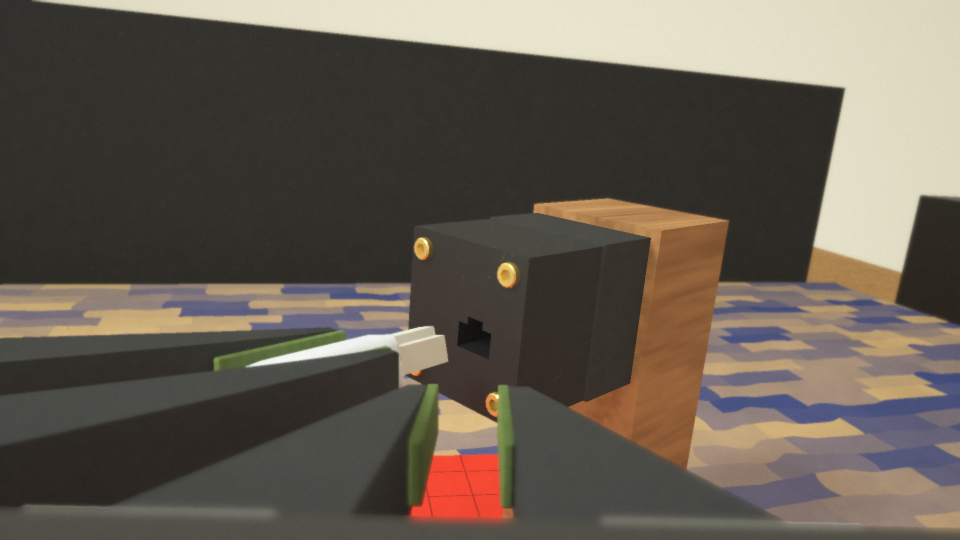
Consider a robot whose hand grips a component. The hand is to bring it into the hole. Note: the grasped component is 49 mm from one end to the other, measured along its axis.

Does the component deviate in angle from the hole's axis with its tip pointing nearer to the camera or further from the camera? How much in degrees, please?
Further, 1 degree

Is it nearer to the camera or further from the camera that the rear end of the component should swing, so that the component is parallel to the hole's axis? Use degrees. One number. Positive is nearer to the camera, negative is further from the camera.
-1
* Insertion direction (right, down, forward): [0.70, -0.11, 0.70]
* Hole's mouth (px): x=473, y=339

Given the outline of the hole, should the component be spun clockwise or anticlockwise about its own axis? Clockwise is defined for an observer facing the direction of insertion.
Clockwise

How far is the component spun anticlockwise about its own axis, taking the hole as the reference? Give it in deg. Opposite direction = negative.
18
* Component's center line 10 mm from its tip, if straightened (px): x=400, y=356
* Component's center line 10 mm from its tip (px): x=400, y=356
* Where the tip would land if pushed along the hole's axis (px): x=476, y=336

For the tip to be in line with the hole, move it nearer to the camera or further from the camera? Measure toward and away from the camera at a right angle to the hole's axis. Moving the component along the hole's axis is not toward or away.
Further

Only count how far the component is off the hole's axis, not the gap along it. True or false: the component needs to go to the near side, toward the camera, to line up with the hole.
False
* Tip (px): x=431, y=348
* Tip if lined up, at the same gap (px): x=428, y=352
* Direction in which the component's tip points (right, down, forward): [0.69, -0.12, 0.71]
